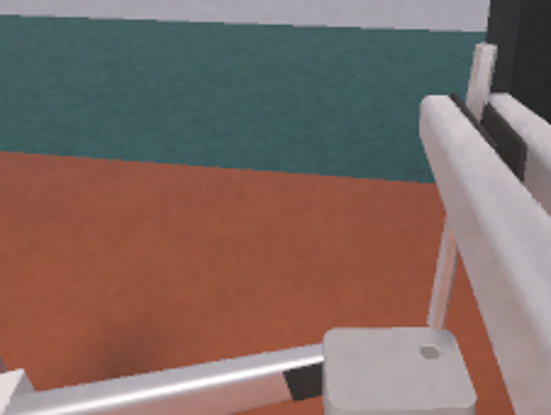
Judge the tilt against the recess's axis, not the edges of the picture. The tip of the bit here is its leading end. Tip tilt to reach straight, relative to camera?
2.2° away from the camera.
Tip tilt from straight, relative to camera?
2.2° toward the camera.
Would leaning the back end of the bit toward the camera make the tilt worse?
No
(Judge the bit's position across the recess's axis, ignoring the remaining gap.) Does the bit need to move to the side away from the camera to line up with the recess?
Yes
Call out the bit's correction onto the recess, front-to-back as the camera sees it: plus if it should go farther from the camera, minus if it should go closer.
+2.5 mm
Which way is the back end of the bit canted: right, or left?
It's canted right.
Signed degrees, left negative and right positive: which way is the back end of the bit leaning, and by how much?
+4.8°
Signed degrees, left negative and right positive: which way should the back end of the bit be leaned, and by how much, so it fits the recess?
-4.8°
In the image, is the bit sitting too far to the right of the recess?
Yes
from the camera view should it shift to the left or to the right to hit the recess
to the left
